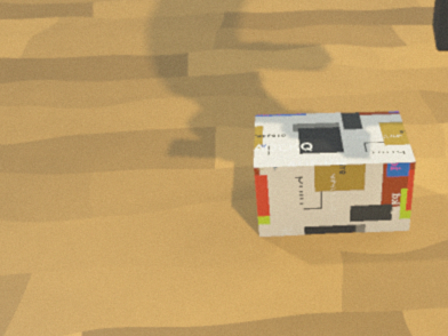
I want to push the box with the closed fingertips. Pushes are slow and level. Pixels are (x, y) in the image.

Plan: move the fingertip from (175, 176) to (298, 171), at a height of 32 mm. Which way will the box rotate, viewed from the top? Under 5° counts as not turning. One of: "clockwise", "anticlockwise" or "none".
anticlockwise
